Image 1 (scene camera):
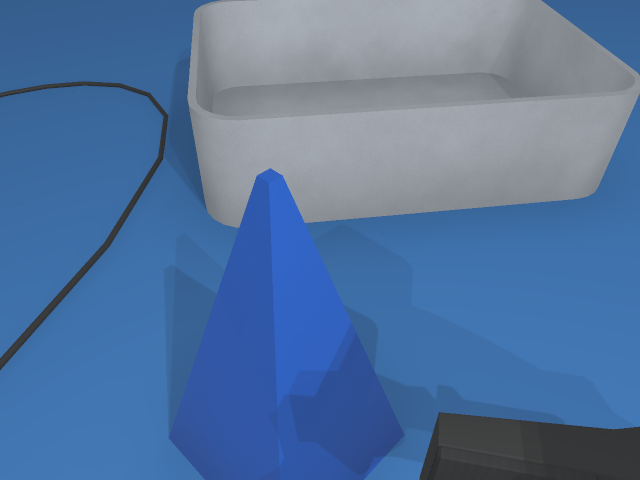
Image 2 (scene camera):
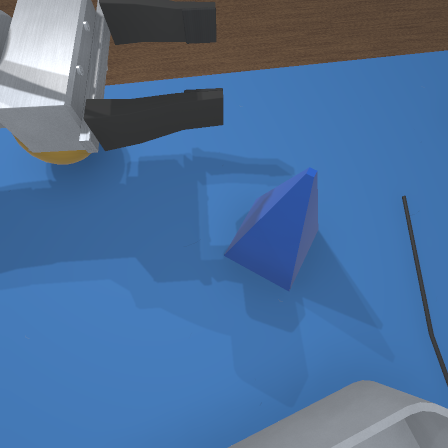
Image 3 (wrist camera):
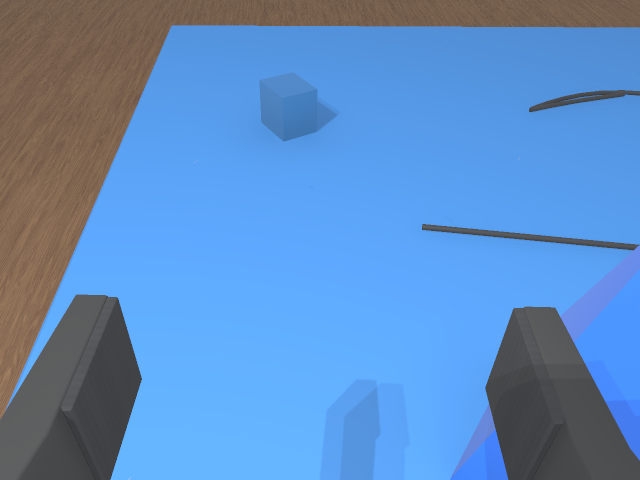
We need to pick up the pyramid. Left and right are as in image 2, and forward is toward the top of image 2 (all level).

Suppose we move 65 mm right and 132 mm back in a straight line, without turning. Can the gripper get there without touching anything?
No.
